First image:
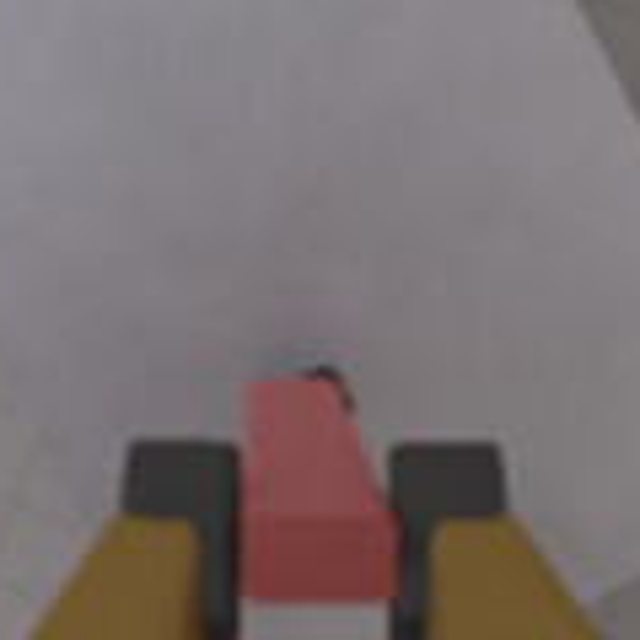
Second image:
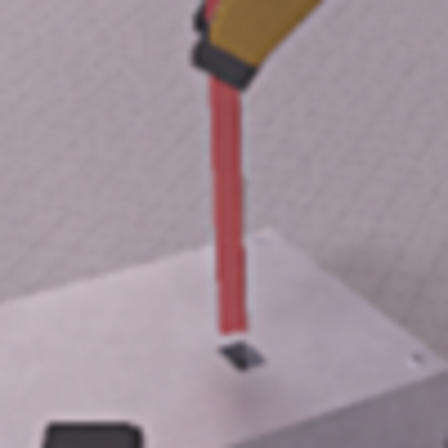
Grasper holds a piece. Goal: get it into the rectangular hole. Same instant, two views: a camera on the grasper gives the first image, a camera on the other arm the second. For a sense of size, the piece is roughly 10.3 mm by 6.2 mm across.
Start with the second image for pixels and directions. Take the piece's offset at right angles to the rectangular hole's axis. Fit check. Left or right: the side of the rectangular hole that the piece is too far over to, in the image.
Left
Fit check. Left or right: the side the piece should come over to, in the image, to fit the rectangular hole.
Right
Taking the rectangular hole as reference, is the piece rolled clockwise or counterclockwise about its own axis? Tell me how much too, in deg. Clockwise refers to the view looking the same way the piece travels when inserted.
clockwise, 28 degrees
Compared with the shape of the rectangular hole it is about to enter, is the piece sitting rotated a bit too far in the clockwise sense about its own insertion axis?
Yes
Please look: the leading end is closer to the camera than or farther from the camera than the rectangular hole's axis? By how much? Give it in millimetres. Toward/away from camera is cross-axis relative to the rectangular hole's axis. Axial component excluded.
closer, 0.9 mm
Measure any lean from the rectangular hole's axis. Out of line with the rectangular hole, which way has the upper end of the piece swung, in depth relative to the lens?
Away from the lens
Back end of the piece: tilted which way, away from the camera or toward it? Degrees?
Away from the camera, 2°
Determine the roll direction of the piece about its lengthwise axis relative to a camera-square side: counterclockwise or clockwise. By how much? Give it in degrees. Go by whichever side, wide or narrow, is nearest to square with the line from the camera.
Can't tell exactly from this view: somewhere between 18 degrees clockwise and 24 degrees counterclockwise. A closer look or another angle would help.
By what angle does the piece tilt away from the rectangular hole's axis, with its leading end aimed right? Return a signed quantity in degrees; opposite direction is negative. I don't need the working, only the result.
0
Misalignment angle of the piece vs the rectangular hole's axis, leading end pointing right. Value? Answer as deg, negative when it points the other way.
0
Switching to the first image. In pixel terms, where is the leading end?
(292, 408)
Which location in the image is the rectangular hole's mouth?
(301, 412)
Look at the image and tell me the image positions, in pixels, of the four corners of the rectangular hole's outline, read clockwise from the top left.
(240, 406), (332, 359), (363, 418), (271, 465)
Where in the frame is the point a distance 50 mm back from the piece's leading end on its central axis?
(307, 493)
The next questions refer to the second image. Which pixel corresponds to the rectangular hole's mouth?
(242, 355)
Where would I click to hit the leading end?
(233, 323)
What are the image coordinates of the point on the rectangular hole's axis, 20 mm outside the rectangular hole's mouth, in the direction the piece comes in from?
(238, 273)
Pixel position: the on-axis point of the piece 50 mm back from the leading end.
(225, 100)
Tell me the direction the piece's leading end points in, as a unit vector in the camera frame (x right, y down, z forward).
[-0.01, 0.94, 0.35]
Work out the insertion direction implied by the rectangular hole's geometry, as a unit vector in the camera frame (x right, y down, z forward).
[-0.01, 0.92, 0.38]
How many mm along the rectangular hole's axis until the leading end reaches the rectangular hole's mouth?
8.7 mm
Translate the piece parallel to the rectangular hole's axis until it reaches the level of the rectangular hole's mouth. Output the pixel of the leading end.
(234, 358)
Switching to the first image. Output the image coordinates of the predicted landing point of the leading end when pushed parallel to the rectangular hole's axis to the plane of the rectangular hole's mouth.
(293, 398)
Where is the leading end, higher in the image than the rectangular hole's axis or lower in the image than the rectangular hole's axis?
higher
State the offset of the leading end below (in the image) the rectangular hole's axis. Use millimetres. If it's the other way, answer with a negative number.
-1.5
